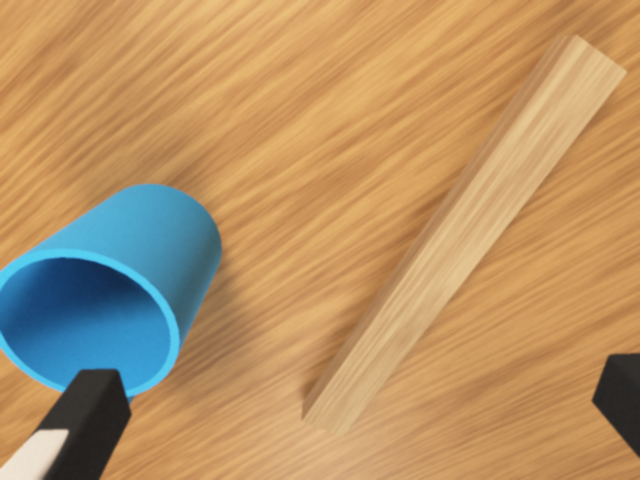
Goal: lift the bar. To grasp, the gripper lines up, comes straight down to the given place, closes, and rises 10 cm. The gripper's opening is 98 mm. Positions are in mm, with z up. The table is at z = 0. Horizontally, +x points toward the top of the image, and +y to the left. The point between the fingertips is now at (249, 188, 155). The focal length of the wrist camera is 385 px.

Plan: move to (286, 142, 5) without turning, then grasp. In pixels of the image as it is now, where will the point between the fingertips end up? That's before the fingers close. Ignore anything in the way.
(417, 114)

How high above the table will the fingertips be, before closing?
5 mm

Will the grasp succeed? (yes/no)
no

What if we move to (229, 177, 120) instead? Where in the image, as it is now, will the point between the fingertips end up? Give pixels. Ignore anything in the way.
(380, 346)

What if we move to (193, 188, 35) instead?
(331, 297)

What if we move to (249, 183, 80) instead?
(352, 237)
